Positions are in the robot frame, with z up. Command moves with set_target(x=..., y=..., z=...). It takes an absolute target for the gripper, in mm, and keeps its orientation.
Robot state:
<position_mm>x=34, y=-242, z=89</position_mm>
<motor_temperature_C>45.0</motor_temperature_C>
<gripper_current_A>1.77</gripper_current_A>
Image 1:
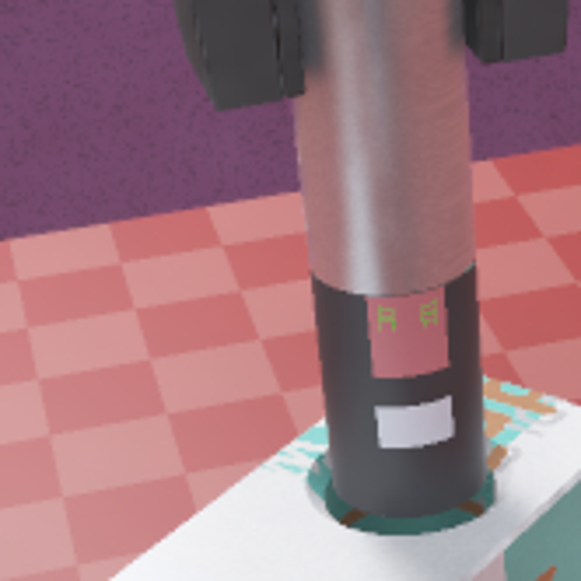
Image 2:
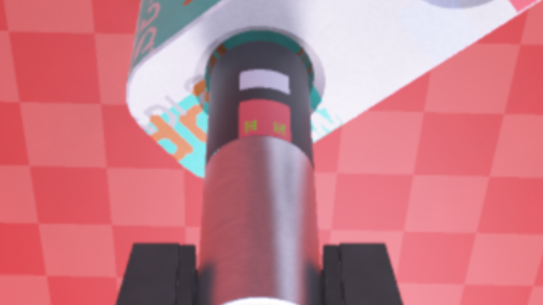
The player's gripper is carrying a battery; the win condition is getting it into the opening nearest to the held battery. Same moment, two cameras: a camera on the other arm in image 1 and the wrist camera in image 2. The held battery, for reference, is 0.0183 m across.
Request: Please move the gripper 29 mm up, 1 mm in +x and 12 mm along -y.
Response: set_target(x=35, y=-254, z=118)
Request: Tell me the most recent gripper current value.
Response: 1.77 A
